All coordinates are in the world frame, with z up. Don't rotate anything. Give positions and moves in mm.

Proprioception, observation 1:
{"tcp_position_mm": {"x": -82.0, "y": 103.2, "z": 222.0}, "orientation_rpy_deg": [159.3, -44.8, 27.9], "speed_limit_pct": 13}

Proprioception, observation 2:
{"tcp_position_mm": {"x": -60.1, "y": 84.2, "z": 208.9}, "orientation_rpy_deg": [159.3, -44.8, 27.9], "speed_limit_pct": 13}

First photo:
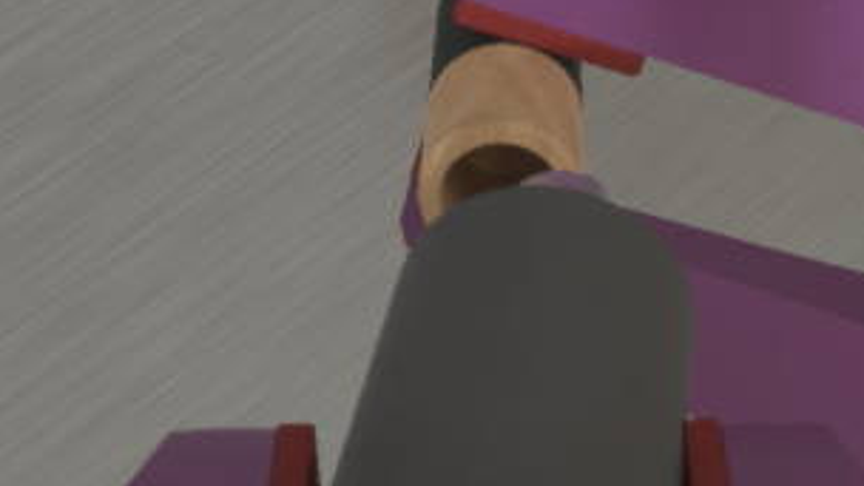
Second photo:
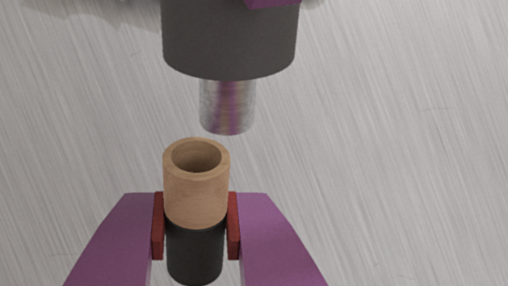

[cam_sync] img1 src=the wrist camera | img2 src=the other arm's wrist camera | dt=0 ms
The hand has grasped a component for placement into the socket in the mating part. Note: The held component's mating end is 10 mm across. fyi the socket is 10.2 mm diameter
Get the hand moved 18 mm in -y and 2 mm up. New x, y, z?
{"x": -60.1, "y": 66.2, "z": 210.9}
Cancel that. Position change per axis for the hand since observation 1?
{"x": 21.9, "y": -19.0, "z": -13.1}
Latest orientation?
[159.3, -44.8, 27.9]
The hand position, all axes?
{"x": -60.1, "y": 84.2, "z": 208.9}
